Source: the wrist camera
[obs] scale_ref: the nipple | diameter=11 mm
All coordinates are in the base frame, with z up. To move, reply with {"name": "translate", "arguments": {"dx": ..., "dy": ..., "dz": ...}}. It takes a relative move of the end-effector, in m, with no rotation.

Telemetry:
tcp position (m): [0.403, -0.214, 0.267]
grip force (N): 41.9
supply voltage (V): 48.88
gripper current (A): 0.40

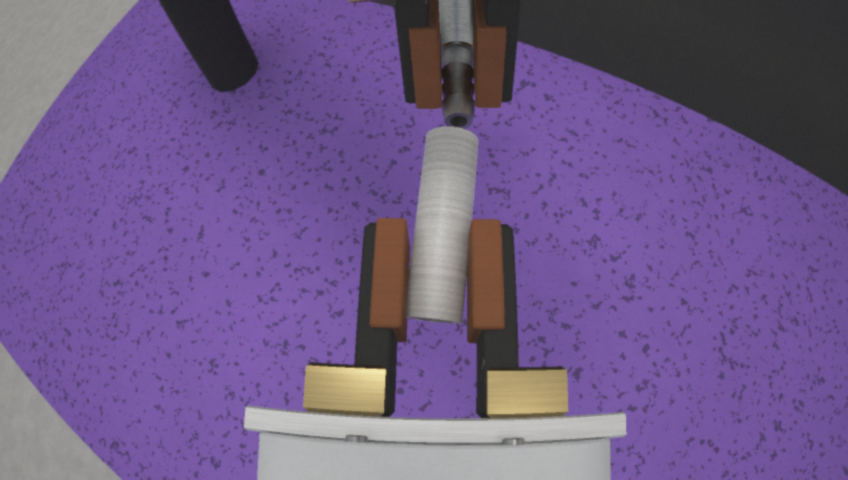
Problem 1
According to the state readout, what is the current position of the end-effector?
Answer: [0.403, -0.214, 0.267]
